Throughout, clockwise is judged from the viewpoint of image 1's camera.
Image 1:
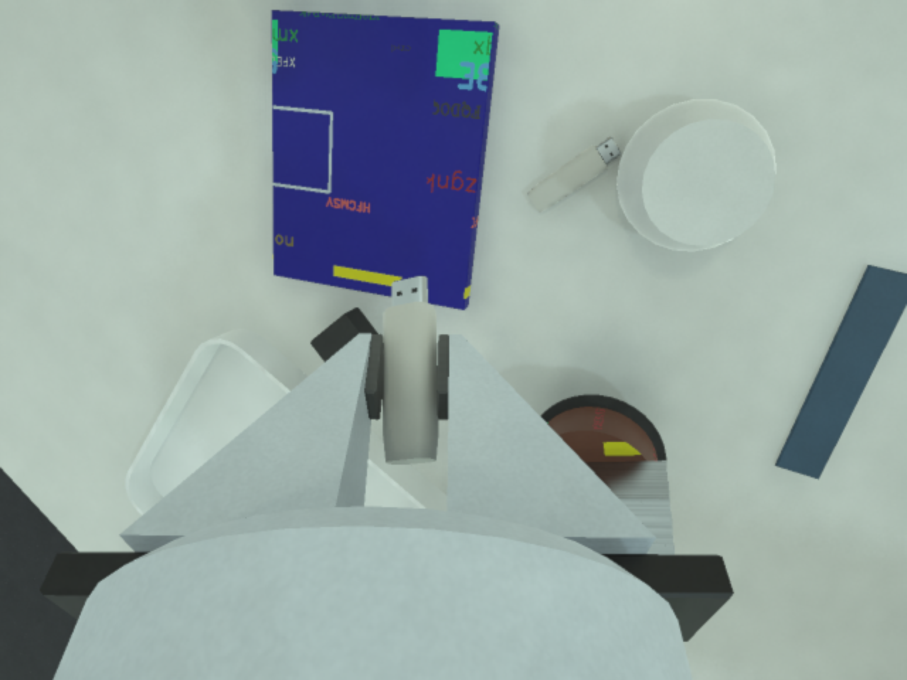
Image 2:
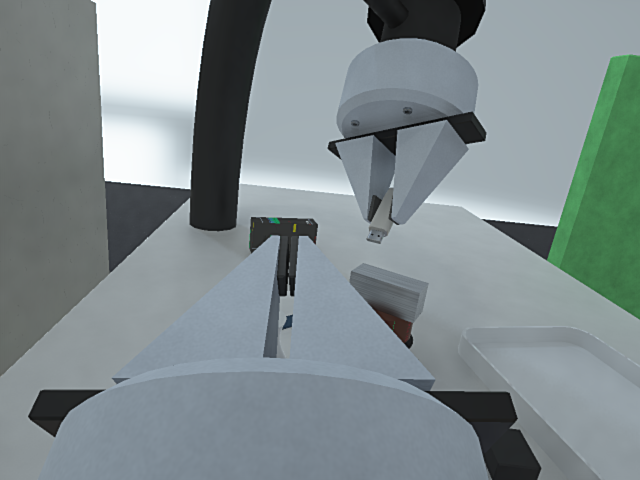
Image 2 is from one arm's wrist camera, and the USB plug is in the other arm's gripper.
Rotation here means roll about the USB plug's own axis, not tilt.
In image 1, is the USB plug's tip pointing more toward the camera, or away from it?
Away
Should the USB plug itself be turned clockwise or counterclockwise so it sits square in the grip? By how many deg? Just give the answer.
Clockwise, 23°
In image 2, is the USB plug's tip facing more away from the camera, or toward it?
Toward
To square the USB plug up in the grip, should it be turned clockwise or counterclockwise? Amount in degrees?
Clockwise, 23°
